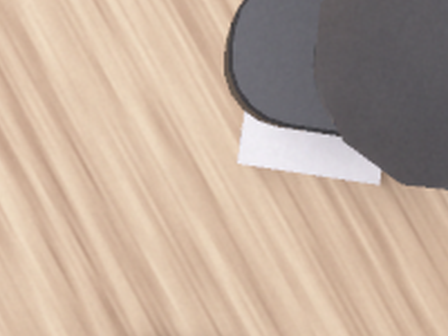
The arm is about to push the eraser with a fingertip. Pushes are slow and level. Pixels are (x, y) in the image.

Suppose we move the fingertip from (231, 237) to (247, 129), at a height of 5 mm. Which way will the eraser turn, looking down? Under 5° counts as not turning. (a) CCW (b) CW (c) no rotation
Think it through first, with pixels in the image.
In the image, it goes mostly up.
The center of mass is at (311, 145).
The push's line passes left of the center of mass.
Pushing up, left of the center of mass, turns it clockwise.
Answer: b
